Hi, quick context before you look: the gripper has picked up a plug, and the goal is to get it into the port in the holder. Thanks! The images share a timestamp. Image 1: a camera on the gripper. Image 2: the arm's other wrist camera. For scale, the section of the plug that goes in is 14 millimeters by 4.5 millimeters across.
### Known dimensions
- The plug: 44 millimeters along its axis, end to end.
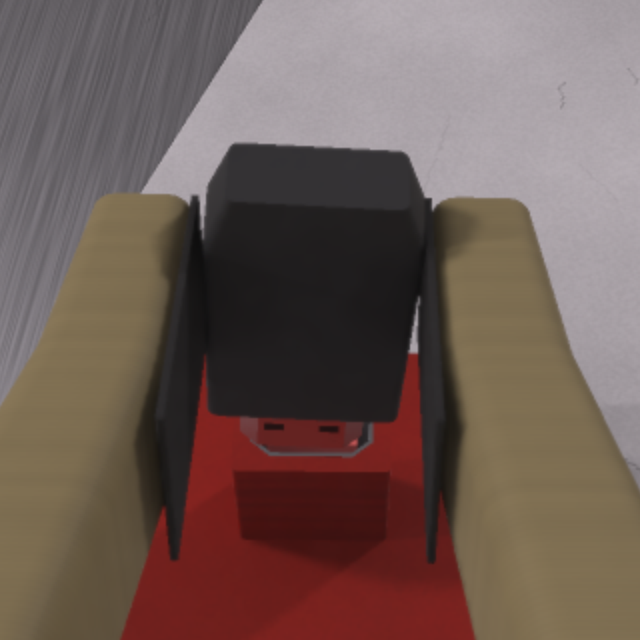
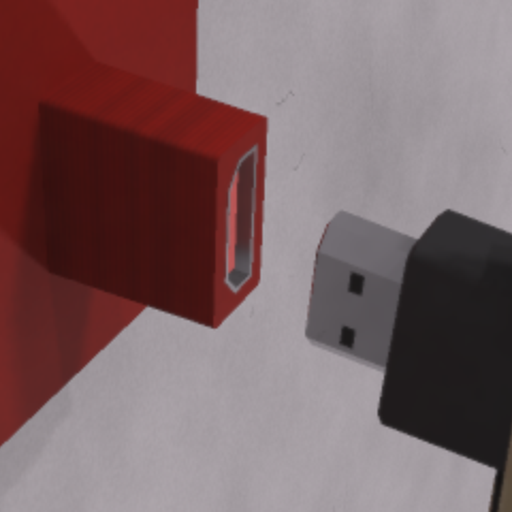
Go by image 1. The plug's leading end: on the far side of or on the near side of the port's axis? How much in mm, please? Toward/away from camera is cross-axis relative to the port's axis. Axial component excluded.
6.1 mm to the near side
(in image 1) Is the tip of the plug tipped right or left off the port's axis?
left
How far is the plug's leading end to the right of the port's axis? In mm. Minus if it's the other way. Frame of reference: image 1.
-1.3
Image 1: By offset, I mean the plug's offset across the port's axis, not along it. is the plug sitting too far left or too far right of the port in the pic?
too far left
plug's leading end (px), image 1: (300, 431)
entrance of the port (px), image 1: (311, 436)
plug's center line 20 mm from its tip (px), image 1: (307, 329)
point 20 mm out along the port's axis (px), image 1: (308, 343)
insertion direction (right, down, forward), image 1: [-0.01, 0.56, 0.83]
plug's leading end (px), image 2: (319, 282)
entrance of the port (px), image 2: (240, 224)
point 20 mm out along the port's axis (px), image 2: (430, 288)
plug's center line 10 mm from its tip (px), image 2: (418, 320)
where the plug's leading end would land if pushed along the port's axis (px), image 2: (209, 245)
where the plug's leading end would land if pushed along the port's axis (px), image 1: (302, 479)
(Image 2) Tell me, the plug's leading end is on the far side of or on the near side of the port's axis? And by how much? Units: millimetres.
5.6 mm to the near side
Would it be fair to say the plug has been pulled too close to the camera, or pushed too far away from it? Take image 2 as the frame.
pulled
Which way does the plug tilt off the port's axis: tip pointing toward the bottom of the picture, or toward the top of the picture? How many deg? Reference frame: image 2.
3 degrees up
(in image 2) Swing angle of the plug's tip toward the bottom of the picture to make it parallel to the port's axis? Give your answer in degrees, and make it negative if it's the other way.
3
